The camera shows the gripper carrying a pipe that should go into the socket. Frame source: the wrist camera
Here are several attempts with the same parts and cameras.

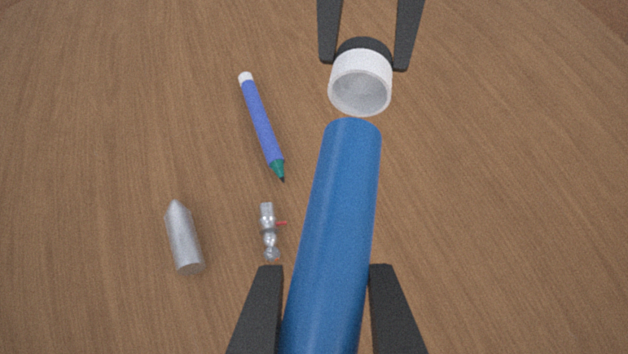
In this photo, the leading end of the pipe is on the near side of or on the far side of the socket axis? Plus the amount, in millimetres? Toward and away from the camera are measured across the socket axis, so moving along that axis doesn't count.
far side, 0.2 mm
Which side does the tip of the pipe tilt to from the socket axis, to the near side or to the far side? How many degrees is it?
0°
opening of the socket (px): (359,94)
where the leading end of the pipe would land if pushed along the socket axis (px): (358,95)

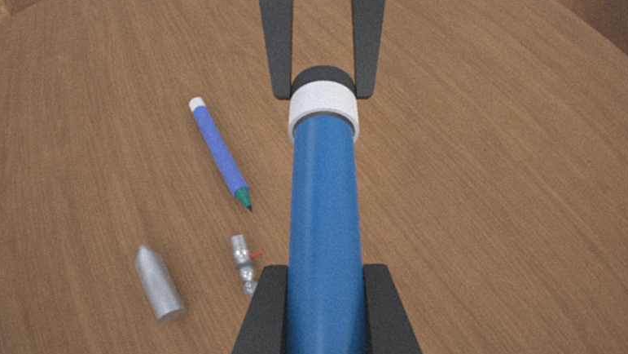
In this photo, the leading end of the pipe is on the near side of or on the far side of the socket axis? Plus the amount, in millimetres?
0.0 mm
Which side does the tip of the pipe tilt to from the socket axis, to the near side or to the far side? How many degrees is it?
0°
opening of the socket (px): (323,133)
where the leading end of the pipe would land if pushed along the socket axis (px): (323,133)

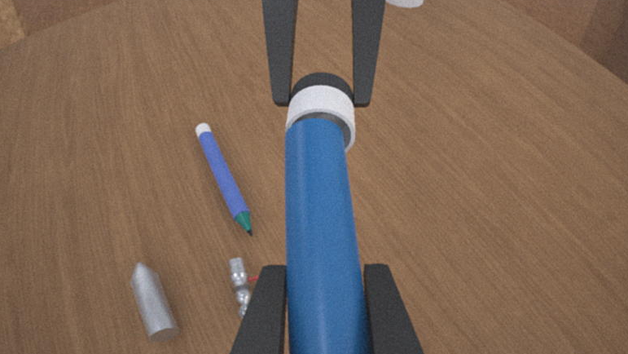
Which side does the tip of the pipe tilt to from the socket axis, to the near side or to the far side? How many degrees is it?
near side, 5°
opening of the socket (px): (320,136)
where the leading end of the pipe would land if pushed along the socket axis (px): (314,135)

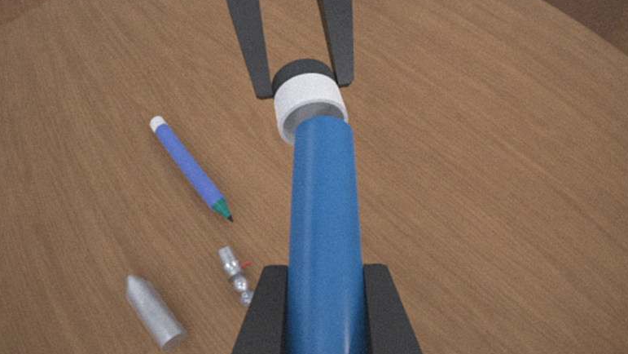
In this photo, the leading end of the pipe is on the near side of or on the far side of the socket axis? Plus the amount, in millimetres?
far side, 2.0 mm
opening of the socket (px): (313,125)
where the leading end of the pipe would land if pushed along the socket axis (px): (321,126)

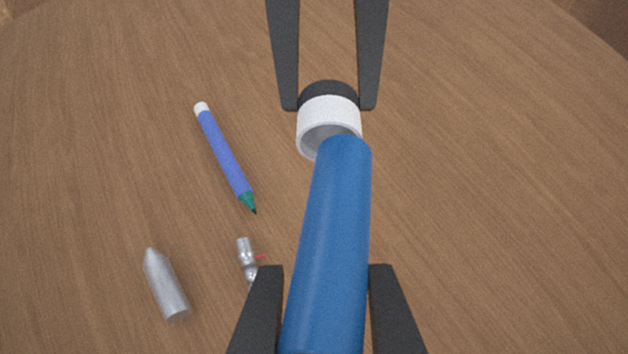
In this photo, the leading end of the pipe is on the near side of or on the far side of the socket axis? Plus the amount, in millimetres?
far side, 1.3 mm
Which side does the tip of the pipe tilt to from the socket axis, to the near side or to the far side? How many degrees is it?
far side, 12°
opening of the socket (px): (329,144)
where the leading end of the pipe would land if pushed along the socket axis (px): (343,145)

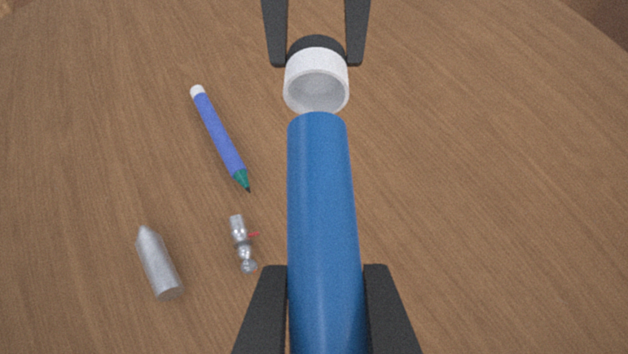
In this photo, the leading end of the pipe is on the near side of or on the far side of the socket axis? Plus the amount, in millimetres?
near side, 0.1 mm
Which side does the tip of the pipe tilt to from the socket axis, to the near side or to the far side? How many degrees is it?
near side, 3°
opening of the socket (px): (316,94)
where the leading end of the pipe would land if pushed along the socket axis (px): (316,94)

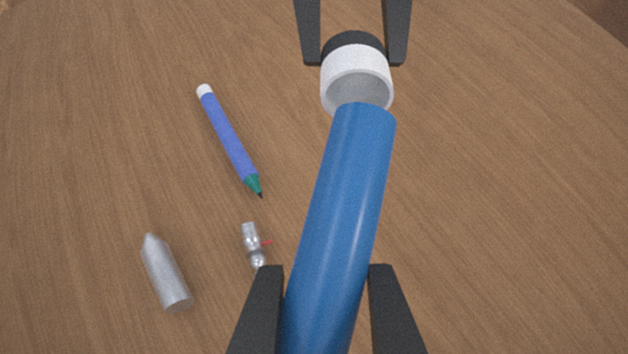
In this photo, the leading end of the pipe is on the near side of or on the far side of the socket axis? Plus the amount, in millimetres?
far side, 1.3 mm
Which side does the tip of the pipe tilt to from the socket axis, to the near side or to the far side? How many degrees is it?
near side, 11°
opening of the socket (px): (357,97)
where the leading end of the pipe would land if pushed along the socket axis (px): (363,99)

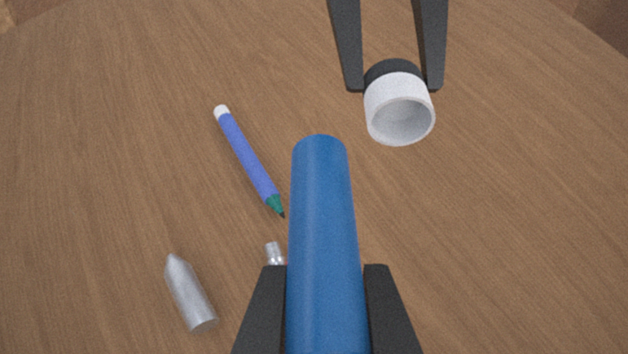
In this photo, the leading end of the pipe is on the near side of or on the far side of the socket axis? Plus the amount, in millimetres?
far side, 8.3 mm
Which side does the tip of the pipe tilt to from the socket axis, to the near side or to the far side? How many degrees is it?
far side, 9°
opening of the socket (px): (401,122)
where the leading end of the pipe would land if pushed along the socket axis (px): (319,147)
